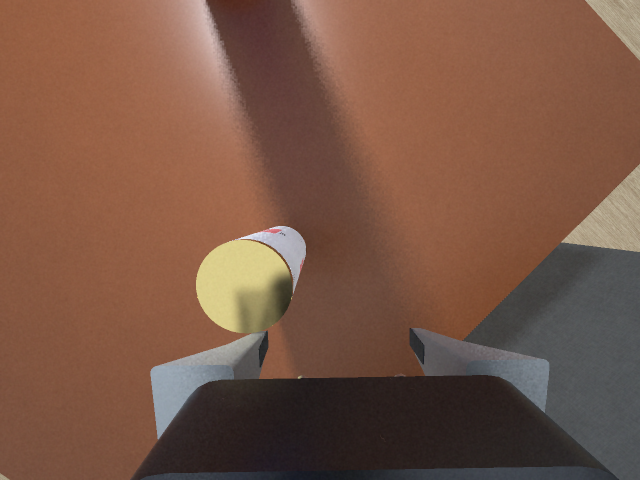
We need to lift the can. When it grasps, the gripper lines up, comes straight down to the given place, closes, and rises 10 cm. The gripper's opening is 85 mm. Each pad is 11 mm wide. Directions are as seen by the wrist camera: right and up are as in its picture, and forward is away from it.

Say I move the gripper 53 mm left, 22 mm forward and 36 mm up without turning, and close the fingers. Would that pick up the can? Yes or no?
Yes

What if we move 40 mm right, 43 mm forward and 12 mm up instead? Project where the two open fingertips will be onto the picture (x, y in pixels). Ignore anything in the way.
(331, 300) and (439, 298)

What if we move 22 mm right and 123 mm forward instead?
(311, 292) and (387, 291)

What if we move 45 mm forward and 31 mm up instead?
(280, 276) and (387, 274)

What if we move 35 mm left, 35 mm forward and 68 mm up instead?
(232, 229) and (345, 226)
